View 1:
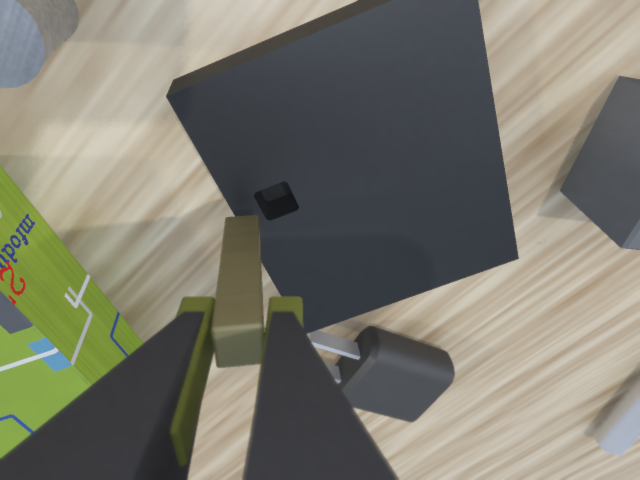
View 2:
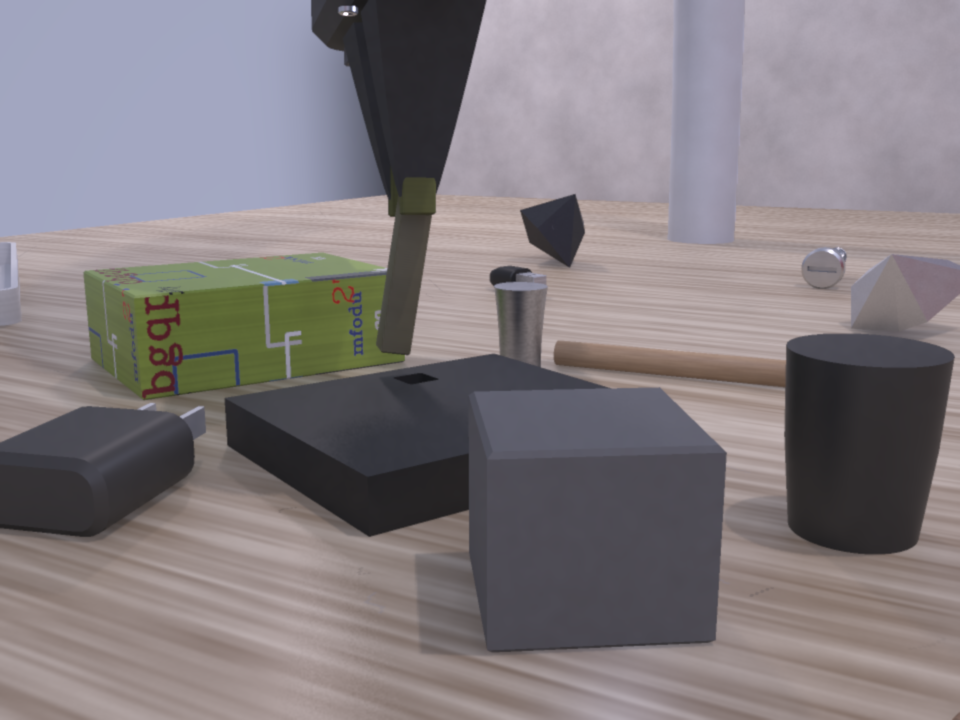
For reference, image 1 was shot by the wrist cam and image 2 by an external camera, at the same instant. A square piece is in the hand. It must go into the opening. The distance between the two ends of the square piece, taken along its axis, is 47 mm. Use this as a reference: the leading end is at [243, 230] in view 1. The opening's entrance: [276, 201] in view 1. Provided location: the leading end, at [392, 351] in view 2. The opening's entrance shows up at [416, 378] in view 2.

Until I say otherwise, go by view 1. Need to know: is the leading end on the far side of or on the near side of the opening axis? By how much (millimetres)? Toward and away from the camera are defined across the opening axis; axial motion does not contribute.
5 mm to the far side
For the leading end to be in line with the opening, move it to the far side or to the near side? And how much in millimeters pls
5 mm to the near side
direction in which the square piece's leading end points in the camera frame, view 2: [-0.17, 0.97, 0.20]
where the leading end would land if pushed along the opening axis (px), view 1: [243, 218]
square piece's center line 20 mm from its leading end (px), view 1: [241, 268]
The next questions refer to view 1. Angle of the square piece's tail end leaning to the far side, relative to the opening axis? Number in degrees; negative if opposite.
-10
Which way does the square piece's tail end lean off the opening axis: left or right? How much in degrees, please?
0 deg
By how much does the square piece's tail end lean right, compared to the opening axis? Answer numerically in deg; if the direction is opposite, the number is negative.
0
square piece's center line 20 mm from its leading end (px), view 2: [404, 276]
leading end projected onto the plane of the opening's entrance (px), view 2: [393, 371]
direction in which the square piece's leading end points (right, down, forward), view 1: [-0.13, -0.42, 0.90]
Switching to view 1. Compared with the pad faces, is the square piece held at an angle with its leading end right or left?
left
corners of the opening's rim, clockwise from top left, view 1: [252, 193], [286, 180], [300, 209], [267, 221]
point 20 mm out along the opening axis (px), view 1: [280, 247]
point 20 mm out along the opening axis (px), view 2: [414, 301]
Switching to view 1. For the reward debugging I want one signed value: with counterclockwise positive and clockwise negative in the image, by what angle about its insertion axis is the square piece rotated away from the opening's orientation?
-21°
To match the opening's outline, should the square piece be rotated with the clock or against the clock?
against
